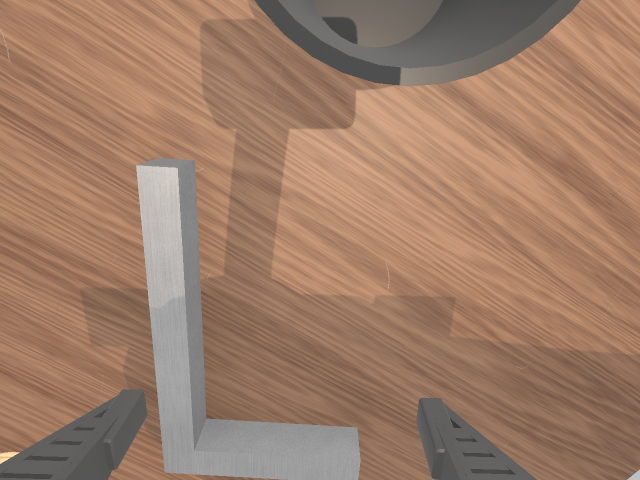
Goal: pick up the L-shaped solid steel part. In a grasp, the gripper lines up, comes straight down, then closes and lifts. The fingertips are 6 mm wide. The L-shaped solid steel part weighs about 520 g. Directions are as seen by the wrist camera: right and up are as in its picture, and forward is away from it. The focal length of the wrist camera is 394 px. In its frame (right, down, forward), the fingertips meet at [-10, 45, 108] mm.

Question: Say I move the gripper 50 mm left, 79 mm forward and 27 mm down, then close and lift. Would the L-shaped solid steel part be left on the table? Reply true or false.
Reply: false

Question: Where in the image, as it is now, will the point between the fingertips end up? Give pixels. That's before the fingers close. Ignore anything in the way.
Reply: [192, 392]

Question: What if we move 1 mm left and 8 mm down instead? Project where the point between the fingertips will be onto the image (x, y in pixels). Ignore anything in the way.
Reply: [276, 435]

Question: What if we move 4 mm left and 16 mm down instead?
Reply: [268, 464]
